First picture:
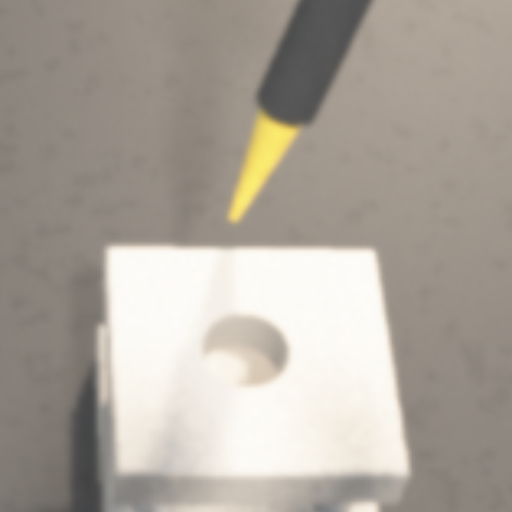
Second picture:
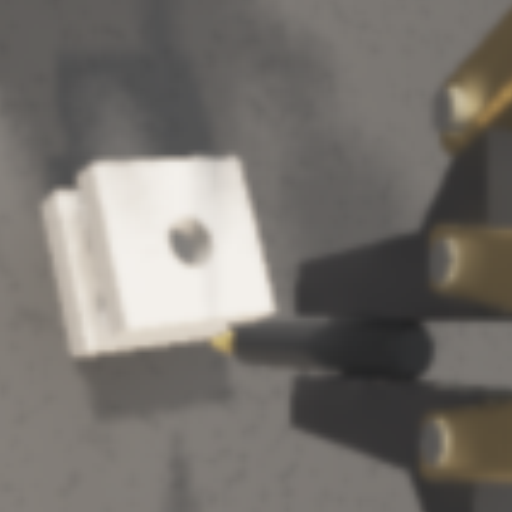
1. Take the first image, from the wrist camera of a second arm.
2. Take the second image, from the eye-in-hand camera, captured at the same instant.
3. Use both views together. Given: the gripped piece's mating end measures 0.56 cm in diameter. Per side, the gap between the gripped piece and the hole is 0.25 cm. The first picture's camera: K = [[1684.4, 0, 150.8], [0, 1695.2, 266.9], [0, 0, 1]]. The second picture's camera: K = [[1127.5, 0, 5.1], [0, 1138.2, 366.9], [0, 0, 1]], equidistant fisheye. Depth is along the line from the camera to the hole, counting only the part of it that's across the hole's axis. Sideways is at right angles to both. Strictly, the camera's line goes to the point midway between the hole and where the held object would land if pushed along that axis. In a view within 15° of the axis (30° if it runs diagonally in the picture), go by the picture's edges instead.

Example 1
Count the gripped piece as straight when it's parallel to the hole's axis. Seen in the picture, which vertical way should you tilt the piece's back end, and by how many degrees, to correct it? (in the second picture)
Up, 7°

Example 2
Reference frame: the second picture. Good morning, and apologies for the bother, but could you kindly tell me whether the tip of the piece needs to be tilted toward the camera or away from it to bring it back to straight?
Toward

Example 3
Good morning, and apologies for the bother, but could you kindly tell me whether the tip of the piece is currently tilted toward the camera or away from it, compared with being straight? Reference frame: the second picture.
Away

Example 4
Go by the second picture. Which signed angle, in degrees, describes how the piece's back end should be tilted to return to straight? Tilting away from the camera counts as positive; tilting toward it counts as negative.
+17°

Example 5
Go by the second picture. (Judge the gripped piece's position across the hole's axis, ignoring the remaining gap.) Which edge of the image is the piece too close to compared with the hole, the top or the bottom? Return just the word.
bottom

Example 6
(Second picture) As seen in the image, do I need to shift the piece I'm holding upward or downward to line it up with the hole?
upward
